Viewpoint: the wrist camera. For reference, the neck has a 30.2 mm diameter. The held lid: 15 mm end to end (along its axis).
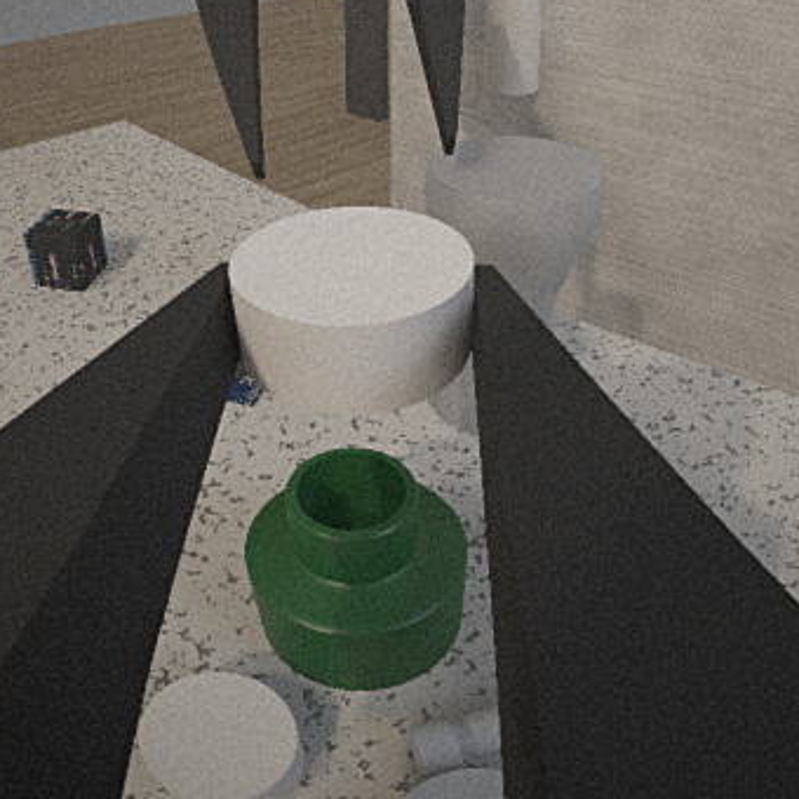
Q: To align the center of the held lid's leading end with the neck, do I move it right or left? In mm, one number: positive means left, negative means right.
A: 3
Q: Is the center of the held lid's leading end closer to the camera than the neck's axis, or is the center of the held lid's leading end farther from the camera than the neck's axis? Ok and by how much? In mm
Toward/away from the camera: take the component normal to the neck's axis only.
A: Closer, 23 mm
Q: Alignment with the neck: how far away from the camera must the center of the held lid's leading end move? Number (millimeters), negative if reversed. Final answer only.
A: 23
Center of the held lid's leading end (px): (356, 342)
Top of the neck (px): (351, 490)
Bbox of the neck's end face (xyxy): [287, 447, 415, 537]
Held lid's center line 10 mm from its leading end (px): (352, 287)
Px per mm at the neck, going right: 4.5
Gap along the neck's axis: 59 mm
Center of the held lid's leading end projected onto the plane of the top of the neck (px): (369, 569)
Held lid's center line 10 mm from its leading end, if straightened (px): (353, 287)
